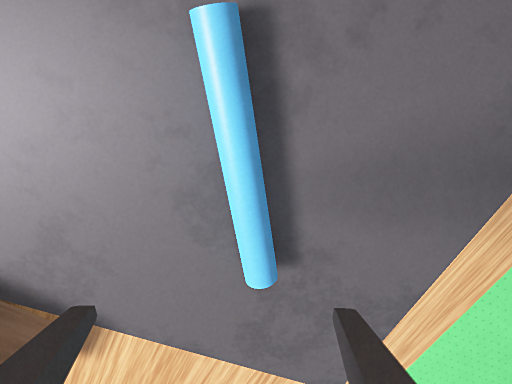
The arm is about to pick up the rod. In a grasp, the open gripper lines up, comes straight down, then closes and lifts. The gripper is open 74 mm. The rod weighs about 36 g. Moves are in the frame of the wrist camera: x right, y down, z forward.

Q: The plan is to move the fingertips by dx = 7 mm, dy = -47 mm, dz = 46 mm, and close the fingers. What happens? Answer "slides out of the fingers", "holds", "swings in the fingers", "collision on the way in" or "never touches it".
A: slides out of the fingers

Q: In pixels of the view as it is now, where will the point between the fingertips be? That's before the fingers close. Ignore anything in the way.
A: (244, 172)

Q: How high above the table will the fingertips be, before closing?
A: 17 mm
